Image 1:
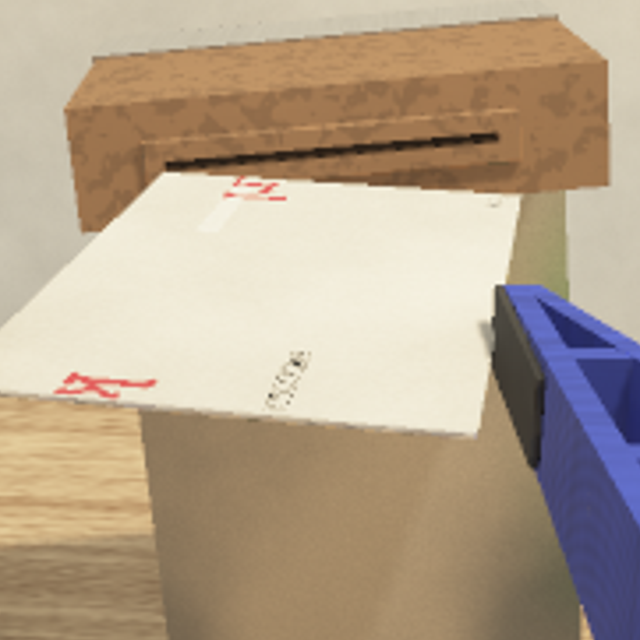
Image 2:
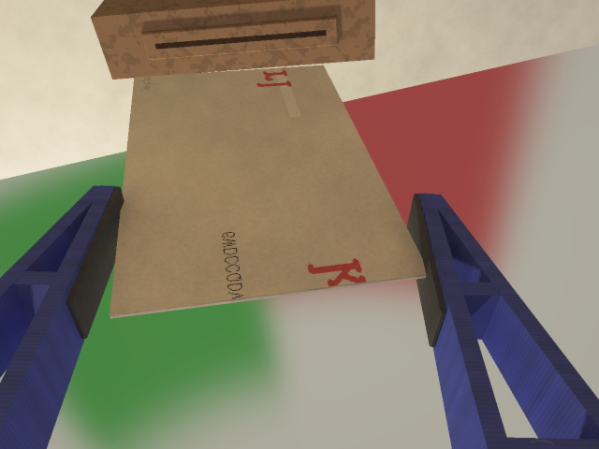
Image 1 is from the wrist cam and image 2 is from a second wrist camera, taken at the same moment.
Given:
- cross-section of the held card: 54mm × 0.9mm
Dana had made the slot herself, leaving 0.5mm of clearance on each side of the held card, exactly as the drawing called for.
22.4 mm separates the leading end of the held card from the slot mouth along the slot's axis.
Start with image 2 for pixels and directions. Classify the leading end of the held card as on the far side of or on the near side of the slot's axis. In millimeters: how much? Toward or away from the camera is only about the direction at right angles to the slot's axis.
0.0 mm

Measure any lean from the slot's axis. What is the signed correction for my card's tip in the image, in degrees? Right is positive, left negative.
11°

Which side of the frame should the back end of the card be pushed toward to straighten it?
Left

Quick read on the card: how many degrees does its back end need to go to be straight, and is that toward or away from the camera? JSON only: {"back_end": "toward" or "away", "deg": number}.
{"back_end": "away", "deg": 5}

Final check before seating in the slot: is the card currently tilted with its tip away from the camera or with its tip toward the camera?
It is tilted with its tip 5° away from the camera.

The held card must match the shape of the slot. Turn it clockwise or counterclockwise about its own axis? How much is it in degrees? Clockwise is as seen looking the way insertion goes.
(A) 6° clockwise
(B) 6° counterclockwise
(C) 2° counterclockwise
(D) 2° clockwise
B

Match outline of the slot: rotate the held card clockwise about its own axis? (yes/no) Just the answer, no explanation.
no

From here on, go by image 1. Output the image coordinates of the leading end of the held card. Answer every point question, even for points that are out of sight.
(339, 186)

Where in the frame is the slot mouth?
(332, 152)

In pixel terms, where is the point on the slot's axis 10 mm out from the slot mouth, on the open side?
(334, 166)

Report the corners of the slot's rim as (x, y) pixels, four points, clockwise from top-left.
(167, 161), (496, 132), (496, 143), (168, 172)

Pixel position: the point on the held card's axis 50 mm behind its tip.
(274, 293)

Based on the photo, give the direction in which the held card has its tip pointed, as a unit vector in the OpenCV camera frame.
[0.18, -0.32, 0.93]

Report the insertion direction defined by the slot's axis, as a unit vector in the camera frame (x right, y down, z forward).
[-0.02, -0.31, 0.95]

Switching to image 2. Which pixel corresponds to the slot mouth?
(239, 39)

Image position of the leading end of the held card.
(231, 72)

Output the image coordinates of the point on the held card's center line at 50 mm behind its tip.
(252, 172)

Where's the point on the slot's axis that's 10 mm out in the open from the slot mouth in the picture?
(236, 53)

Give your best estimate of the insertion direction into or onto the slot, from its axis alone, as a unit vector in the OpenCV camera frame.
[0.01, -0.67, 0.74]

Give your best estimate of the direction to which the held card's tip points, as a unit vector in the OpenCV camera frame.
[-0.18, -0.65, 0.74]

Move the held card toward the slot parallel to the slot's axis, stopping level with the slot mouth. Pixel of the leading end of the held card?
(239, 39)

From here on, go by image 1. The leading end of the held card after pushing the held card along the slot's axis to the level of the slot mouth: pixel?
(333, 153)

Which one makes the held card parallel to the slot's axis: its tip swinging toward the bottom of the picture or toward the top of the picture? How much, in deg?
down, 1°

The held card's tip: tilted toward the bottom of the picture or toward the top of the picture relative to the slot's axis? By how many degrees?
up, 1°
